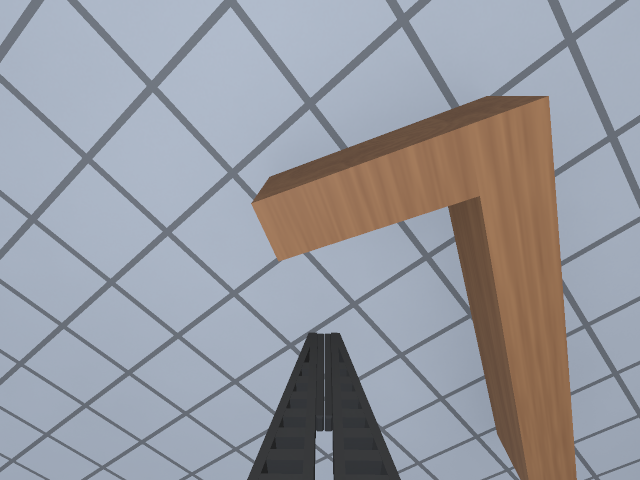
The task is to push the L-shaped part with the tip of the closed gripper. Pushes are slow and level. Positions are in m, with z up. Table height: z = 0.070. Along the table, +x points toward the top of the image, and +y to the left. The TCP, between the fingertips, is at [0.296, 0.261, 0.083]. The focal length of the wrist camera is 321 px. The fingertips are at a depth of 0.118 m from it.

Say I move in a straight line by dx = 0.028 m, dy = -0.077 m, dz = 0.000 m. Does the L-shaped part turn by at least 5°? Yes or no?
No

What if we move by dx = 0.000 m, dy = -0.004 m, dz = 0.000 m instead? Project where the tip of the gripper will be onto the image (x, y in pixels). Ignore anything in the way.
[333, 339]

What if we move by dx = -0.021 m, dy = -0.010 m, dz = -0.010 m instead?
[346, 363]
